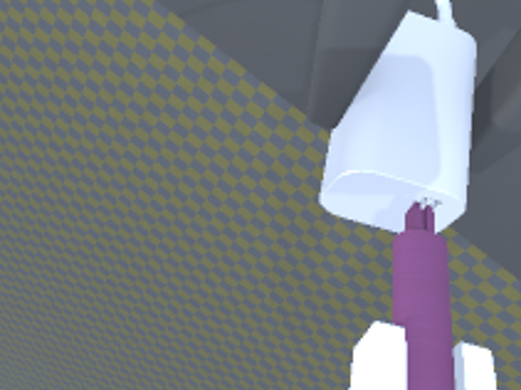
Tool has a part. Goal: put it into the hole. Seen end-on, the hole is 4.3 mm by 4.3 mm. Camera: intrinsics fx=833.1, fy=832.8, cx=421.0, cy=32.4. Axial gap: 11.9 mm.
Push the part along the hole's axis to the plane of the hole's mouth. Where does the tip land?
x=425, y=151
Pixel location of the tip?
x=419, y=209
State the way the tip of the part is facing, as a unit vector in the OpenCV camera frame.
[-0.02, -0.62, 0.78]
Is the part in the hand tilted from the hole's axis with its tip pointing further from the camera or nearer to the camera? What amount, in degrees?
Further, 15°
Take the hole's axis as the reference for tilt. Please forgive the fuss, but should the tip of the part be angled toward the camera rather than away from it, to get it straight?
Yes
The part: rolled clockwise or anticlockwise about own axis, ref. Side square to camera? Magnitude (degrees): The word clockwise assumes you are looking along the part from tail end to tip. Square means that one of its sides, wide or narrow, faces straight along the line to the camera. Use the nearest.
Unclear from this view: probably between 52° clockwise and 1° anticlockwise. I'd look again from closer, or from another side.
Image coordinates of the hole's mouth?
x=429, y=203
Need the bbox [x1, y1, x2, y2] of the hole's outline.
[415, 197, 442, 209]
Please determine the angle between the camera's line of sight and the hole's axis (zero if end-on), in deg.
64°
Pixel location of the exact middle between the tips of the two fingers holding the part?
x=422, y=344
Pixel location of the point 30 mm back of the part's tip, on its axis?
x=423, y=366
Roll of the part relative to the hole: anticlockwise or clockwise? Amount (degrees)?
Unclear from this view: somewhere between 32° clockwise and 22° anticlockwise. I'd look again from closer, or from another side.
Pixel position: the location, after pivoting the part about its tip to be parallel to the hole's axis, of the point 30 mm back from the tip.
x=401, y=384
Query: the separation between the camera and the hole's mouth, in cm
17.8 cm
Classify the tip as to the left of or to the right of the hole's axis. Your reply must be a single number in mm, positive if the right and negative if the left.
-2
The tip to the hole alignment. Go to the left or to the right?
Right
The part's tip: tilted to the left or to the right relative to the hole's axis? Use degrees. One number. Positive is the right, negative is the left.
-6
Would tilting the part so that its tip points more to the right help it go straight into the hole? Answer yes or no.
yes
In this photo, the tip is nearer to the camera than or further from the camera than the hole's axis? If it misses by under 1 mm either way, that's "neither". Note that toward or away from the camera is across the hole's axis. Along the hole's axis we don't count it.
Nearer
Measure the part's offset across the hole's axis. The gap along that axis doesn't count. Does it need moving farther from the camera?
Yes.
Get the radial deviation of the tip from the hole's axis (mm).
22 mm
